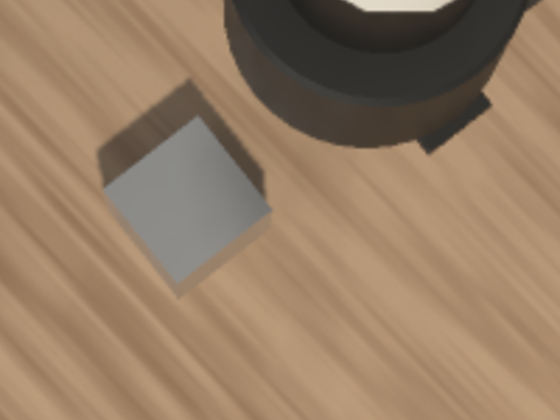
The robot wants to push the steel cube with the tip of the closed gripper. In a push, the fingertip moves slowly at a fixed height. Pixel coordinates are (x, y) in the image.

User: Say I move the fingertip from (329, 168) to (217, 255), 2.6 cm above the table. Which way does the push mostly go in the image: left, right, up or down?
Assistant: left

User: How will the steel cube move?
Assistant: It slides, and turns clockwise by about 40° (seen from above).
